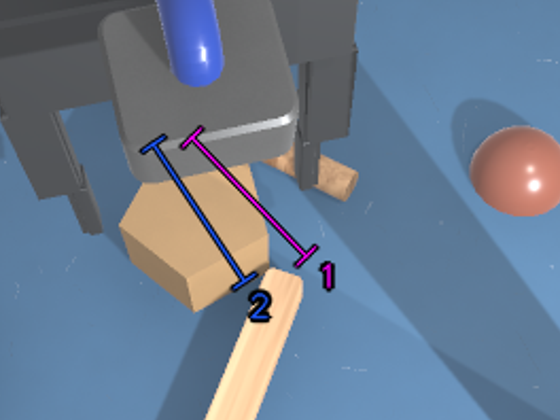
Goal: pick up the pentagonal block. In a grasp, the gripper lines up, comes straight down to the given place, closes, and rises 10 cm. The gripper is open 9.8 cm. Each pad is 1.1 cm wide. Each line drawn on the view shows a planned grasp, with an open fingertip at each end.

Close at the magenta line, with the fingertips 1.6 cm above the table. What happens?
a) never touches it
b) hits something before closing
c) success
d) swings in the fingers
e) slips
e
